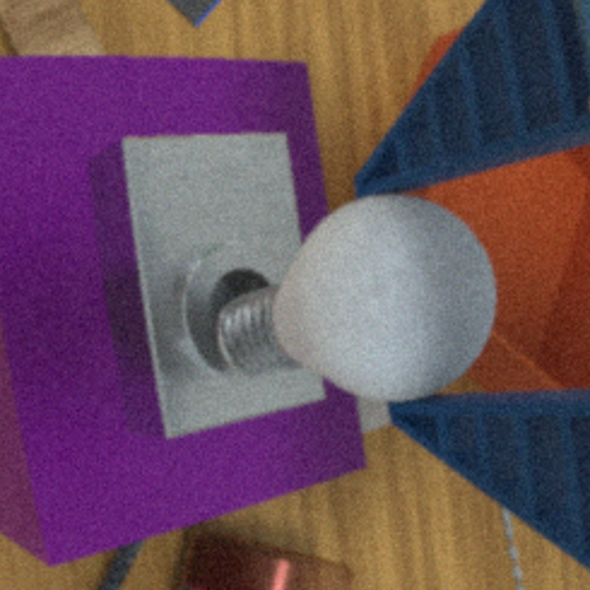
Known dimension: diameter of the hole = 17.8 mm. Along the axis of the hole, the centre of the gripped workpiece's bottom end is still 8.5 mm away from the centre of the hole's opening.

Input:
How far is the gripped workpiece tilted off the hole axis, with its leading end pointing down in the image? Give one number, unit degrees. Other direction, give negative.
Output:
+7

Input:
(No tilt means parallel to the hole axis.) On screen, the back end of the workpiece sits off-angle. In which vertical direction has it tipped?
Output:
Up

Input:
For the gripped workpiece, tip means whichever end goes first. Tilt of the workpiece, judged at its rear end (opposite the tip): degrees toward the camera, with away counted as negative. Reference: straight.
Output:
-11°

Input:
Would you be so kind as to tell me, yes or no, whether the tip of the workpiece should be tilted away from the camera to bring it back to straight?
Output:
Yes

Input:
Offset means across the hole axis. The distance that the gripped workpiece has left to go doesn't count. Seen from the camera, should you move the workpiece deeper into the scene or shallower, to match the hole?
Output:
Deeper

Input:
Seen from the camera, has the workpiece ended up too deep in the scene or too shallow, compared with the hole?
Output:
Too shallow

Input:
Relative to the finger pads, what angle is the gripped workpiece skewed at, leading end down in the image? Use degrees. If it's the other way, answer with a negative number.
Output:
+5
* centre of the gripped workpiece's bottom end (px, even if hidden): [246, 337]
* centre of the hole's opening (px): [244, 309]
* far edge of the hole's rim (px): [278, 306]
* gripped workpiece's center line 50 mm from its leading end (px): [447, 282]
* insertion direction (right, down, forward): [-0.66, 0.06, 0.75]
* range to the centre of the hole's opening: 18.0 cm
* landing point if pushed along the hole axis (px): [225, 338]
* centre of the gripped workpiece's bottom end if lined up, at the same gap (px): [266, 306]
